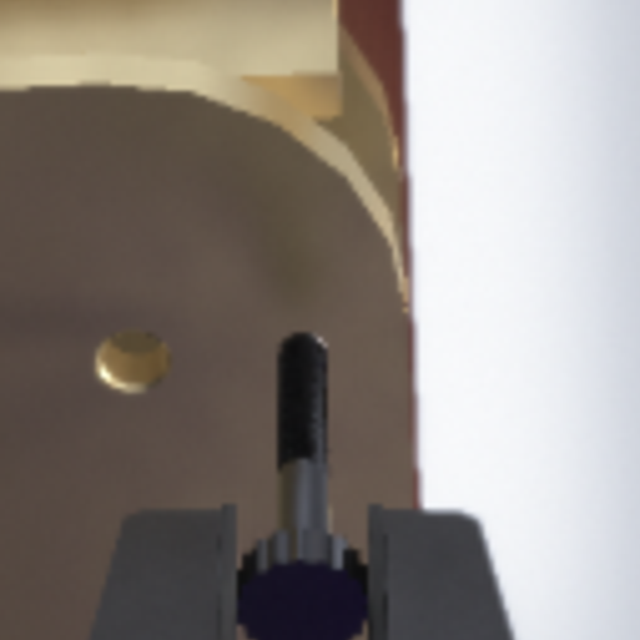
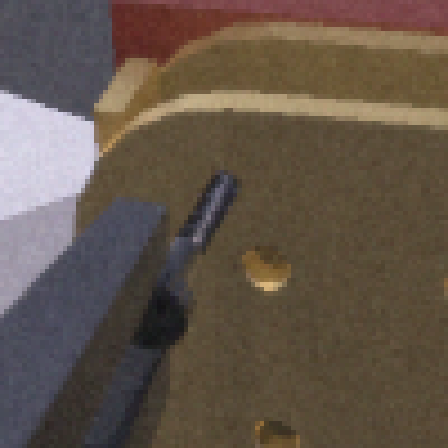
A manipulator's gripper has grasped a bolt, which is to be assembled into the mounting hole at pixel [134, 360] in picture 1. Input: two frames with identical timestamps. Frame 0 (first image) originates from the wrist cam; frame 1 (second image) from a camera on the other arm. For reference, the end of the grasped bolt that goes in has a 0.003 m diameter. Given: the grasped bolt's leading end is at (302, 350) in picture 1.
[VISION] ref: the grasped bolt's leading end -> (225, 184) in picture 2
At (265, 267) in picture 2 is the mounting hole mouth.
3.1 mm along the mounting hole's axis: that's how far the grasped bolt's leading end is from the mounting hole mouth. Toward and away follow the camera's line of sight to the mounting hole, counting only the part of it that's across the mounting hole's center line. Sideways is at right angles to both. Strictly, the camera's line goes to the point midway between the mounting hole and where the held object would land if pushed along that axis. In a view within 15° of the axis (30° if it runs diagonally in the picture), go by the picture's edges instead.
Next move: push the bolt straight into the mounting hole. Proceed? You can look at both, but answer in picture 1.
No. Shift the bolt 10.2 mm left and 3.6 mm away from the camera. Then guide it straight in.
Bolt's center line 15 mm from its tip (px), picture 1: (302, 509)
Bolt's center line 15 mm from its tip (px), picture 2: (177, 266)
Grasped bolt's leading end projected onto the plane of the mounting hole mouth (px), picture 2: (234, 168)
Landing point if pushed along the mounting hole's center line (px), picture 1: (302, 320)
